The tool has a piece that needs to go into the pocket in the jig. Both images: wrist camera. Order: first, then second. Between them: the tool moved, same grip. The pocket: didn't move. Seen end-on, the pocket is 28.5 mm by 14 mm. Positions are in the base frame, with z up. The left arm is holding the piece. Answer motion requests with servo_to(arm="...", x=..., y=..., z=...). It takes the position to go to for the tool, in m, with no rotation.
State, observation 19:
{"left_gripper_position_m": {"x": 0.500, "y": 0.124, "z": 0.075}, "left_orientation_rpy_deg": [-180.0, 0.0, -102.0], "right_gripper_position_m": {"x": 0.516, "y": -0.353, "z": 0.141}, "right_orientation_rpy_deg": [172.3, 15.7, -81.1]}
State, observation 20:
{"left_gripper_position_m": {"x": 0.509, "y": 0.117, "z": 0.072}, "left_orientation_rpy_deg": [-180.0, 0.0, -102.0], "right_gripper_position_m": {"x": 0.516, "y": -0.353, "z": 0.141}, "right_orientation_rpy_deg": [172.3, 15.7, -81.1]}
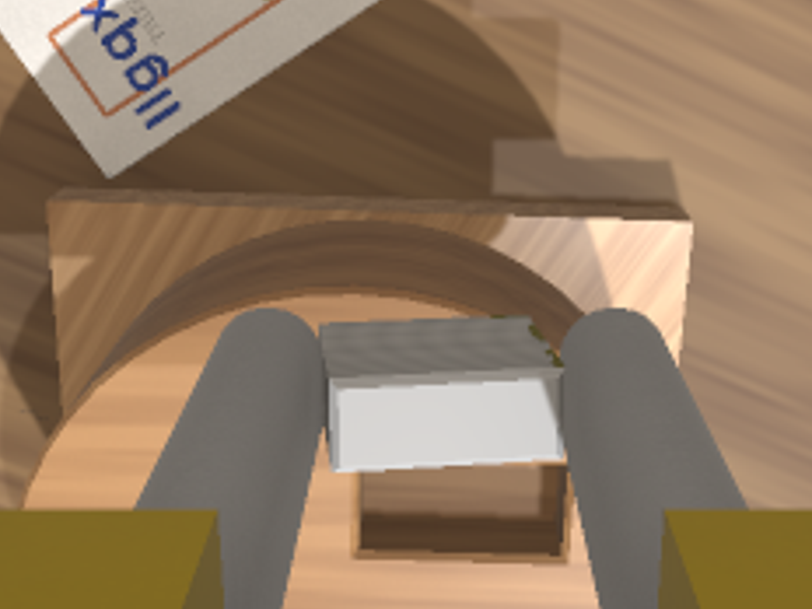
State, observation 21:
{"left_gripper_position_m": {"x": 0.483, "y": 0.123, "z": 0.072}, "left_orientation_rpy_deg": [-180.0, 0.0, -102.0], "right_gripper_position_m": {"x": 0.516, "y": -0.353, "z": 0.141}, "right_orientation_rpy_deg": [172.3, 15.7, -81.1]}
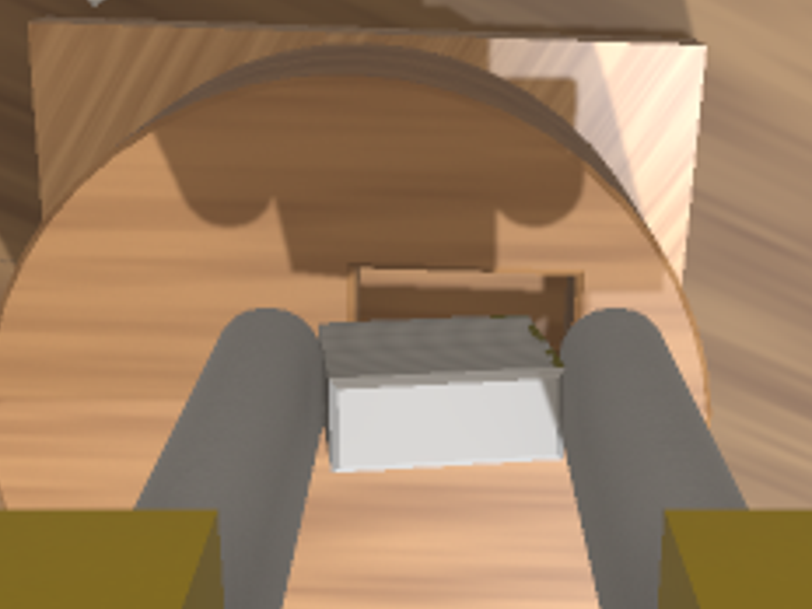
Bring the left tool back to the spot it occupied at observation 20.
servo_to(arm="left", x=0.509, y=0.117, z=0.072)
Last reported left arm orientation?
[-180.0, 0.0, -102.0]
